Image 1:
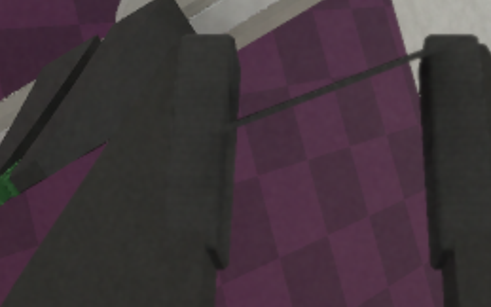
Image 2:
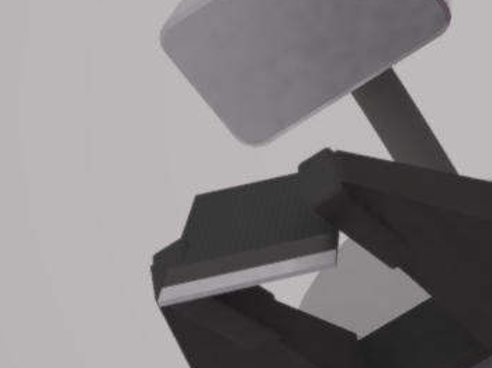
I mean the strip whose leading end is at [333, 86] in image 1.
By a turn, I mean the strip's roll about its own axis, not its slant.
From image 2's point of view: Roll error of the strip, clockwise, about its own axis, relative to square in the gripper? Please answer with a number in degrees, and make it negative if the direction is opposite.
20.8

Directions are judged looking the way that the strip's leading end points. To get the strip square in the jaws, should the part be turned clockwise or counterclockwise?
clockwise
